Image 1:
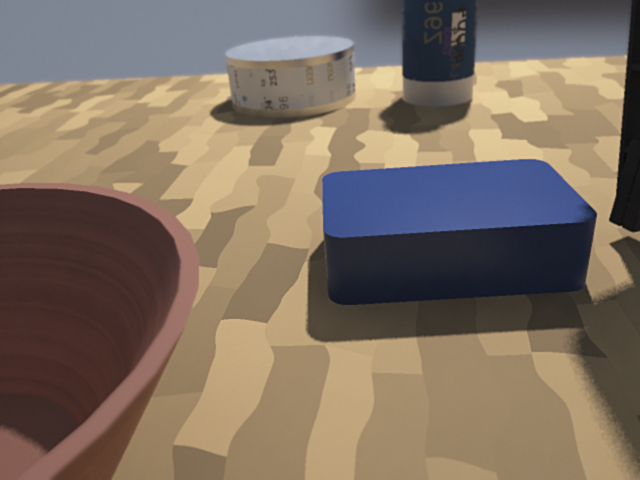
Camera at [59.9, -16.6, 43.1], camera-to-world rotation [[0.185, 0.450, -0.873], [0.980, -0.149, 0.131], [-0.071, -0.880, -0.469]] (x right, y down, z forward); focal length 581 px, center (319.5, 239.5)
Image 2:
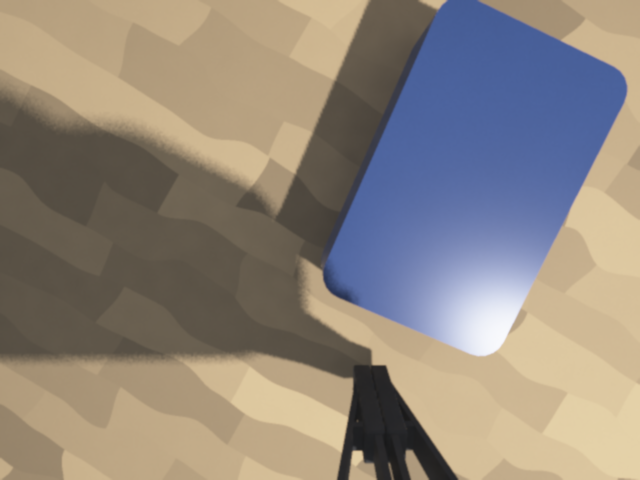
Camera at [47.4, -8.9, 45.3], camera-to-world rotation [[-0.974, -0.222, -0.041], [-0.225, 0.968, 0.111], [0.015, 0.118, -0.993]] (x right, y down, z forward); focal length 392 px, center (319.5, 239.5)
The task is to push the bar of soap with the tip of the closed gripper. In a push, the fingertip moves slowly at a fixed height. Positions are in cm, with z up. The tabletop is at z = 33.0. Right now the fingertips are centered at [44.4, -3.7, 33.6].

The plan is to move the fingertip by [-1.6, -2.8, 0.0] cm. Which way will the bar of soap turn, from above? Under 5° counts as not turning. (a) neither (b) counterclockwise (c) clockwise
b

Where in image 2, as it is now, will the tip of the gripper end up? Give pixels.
[442, 304]

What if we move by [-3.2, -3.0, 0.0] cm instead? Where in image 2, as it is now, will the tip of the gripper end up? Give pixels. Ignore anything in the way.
[492, 309]

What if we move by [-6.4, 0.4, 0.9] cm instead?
[578, 450]
